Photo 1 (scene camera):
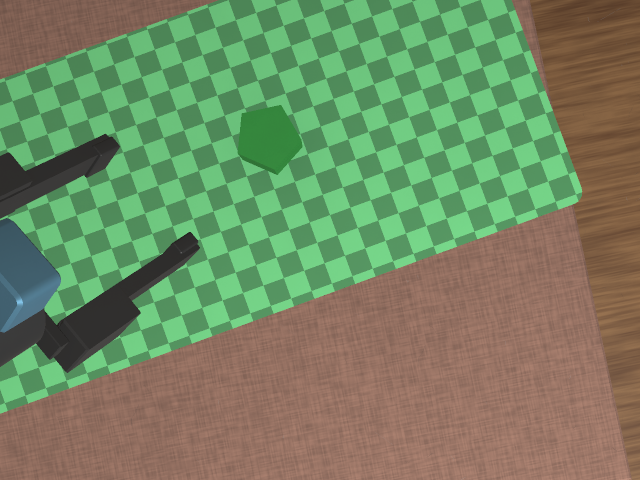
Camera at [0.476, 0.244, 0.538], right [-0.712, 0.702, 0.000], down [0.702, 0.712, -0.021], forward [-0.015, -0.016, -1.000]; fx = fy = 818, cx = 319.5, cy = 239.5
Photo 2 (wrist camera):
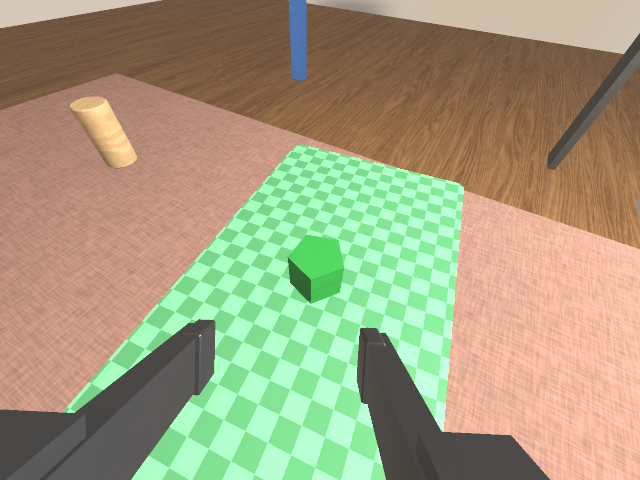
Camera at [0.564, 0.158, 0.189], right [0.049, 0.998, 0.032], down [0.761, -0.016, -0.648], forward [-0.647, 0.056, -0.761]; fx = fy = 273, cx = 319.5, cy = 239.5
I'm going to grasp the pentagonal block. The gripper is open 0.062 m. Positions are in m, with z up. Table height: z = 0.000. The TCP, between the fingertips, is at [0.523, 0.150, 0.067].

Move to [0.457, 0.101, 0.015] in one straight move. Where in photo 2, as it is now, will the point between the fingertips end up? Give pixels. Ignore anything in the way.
[226, 283]

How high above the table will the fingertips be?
0.015 m

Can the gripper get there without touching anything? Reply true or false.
true
